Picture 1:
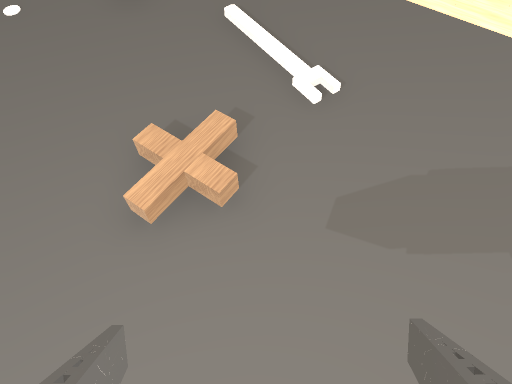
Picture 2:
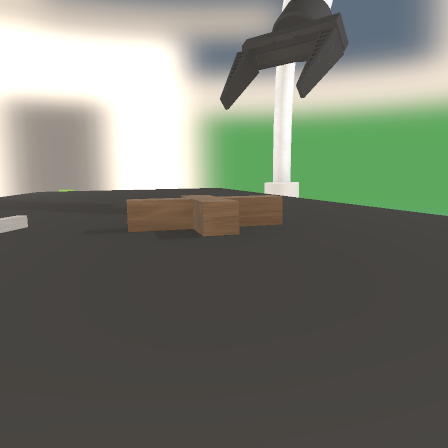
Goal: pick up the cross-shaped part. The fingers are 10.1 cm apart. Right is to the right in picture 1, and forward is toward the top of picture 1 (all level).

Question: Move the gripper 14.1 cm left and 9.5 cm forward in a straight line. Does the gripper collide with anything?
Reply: No
